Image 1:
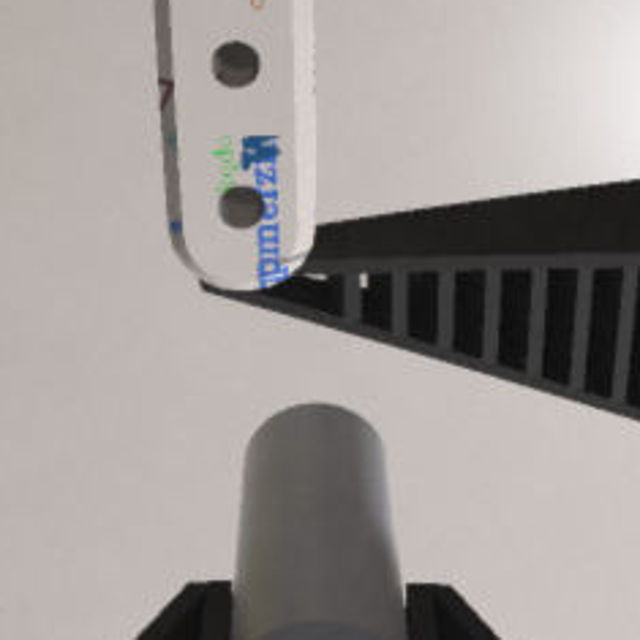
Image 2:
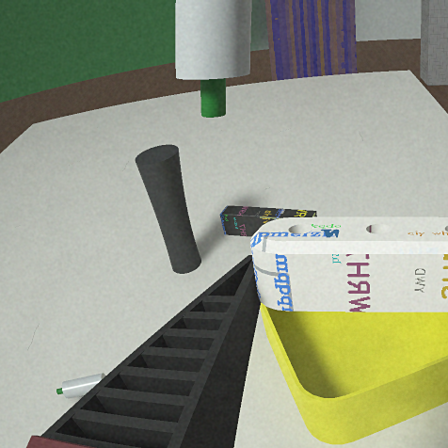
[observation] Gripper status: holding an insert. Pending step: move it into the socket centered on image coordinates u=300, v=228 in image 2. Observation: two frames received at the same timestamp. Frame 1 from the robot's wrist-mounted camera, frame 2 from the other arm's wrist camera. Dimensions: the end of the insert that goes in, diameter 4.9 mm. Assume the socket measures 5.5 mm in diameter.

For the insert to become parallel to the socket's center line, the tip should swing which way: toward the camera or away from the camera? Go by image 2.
toward
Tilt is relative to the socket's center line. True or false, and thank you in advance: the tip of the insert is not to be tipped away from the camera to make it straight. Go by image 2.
True
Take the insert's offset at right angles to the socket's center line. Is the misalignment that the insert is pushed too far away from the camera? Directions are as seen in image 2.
No
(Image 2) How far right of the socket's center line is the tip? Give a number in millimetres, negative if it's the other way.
-15.8
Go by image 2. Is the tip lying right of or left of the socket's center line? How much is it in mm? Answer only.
left, 15.8 mm
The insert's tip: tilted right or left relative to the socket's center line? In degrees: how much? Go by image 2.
left, 4°
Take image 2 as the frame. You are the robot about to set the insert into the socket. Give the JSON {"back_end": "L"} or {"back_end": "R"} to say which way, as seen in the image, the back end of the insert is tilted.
{"back_end": "R"}
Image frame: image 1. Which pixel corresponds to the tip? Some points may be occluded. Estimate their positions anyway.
(315, 431)
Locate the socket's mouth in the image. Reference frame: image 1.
(241, 207)
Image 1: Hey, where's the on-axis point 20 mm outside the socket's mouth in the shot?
(230, 279)
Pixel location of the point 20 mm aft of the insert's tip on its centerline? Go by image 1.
(317, 531)
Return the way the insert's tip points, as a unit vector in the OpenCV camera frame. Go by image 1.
[-0.05, -0.51, 0.86]
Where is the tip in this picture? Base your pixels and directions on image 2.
(213, 115)
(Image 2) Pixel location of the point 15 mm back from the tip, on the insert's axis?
(213, 37)
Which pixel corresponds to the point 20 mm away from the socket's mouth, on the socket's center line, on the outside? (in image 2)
(294, 139)
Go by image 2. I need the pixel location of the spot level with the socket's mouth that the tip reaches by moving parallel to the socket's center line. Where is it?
(229, 245)
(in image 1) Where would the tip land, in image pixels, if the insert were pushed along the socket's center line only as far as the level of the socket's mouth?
(317, 313)
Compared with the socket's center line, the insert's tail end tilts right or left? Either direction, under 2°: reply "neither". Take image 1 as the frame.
neither
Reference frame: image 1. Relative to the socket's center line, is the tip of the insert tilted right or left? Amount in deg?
0°
